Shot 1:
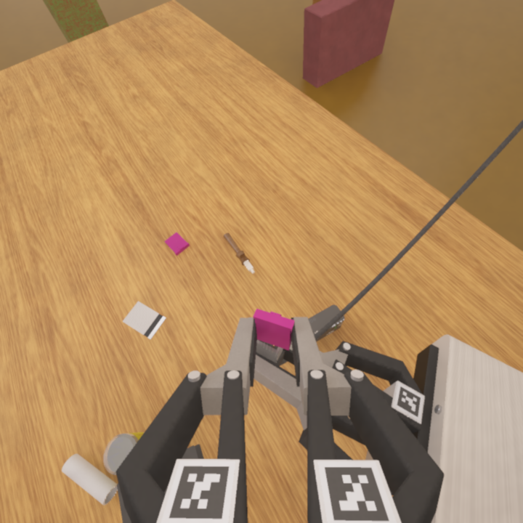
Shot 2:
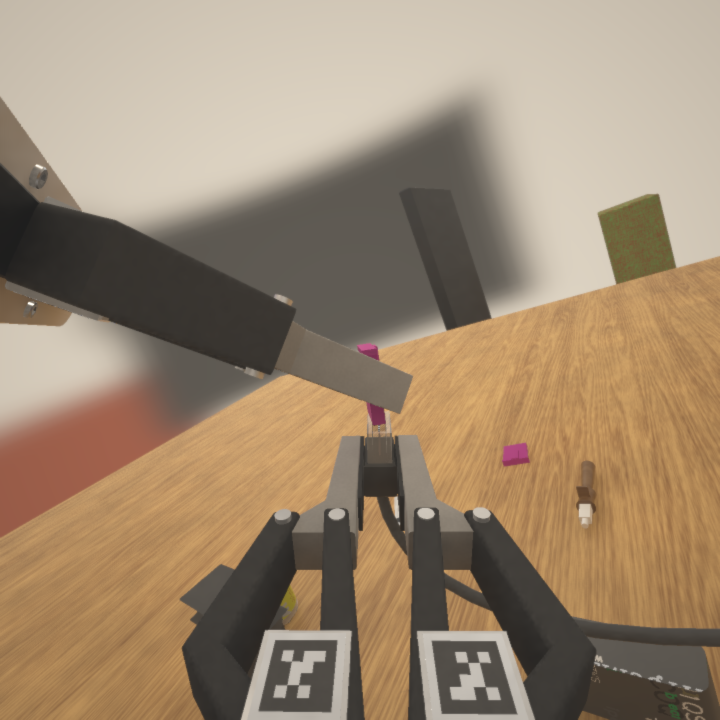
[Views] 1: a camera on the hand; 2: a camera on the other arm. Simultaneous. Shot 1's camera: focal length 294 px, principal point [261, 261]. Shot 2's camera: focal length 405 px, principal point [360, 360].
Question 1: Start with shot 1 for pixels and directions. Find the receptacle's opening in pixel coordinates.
[263, 338]

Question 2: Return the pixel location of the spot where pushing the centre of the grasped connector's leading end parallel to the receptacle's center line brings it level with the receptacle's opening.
[273, 345]

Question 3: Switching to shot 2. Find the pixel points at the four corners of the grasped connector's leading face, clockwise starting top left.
[367, 412], [379, 410], [386, 424], [373, 426]

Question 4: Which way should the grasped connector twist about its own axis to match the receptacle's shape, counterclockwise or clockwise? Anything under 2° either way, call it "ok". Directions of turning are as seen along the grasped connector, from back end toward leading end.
Clockwise

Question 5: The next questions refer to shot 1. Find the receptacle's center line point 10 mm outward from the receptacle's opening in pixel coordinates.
[264, 329]

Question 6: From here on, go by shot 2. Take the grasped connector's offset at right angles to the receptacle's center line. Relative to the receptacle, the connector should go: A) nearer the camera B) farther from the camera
B

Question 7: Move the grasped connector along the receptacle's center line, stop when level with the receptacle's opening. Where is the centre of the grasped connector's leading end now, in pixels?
[376, 428]

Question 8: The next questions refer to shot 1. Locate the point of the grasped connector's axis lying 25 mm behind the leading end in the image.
[273, 319]

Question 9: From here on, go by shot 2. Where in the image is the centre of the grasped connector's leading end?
[376, 417]

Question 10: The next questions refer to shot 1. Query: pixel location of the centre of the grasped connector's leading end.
[274, 341]

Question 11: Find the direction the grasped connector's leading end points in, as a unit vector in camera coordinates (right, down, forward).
[0.04, 0.65, 0.76]

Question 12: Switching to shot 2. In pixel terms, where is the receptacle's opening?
[378, 421]

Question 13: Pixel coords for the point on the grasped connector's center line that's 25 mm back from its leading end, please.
[366, 349]

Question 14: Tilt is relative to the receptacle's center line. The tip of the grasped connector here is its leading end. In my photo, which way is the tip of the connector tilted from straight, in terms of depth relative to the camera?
Toward the camera

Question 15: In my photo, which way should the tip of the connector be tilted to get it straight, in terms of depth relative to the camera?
Away from the camera

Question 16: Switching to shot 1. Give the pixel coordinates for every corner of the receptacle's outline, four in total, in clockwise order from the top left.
[251, 327], [280, 342], [276, 349], [246, 334]

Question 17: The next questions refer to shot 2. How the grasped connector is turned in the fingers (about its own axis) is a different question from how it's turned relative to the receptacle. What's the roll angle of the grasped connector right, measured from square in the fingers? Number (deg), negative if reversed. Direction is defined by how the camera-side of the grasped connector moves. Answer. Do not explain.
-21

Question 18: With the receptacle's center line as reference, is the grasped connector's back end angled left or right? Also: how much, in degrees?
Left, 7°

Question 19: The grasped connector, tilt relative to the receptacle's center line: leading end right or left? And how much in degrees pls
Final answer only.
Right, 7°

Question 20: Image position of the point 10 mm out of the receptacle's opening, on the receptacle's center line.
[378, 396]
